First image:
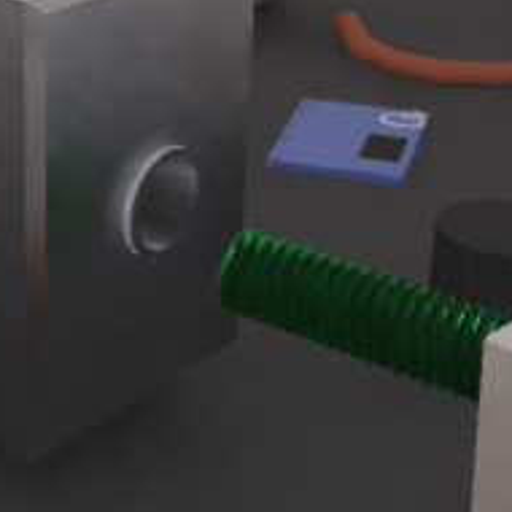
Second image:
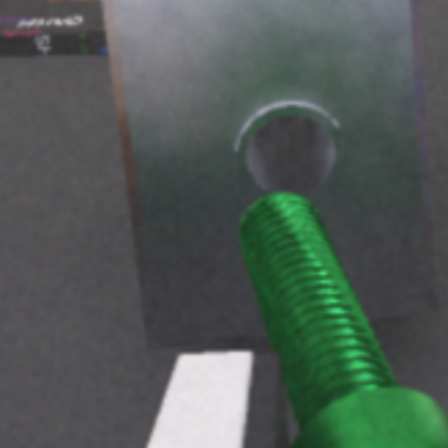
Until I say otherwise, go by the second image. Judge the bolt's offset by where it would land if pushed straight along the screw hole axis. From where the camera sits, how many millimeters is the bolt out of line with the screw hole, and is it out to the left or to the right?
3 mm, to the left
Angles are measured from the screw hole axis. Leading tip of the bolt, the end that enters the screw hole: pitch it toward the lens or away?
Away
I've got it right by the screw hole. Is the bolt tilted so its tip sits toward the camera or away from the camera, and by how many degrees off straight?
Tip toward the camera, 3°
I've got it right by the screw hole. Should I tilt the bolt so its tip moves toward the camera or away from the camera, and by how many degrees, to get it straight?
Tip away from the camera, 3°
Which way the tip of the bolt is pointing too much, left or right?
It points too much to the left.
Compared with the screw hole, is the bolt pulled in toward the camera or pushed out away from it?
Pushed out
